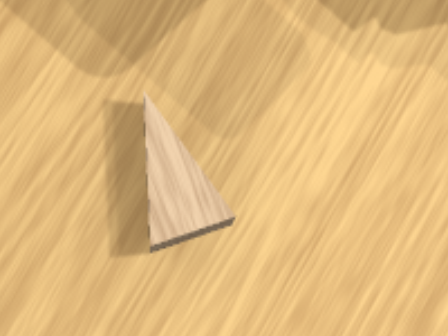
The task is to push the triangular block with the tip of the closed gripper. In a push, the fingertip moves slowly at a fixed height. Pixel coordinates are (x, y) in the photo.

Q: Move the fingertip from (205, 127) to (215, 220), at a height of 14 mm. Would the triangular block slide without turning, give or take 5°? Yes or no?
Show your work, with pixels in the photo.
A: In the photo, it goes mostly down.
The center of mass is at (175, 189).
The push's line passes right of the center of mass.
Pushing down, right of the center of mass, turns it clockwise.
Answer: No
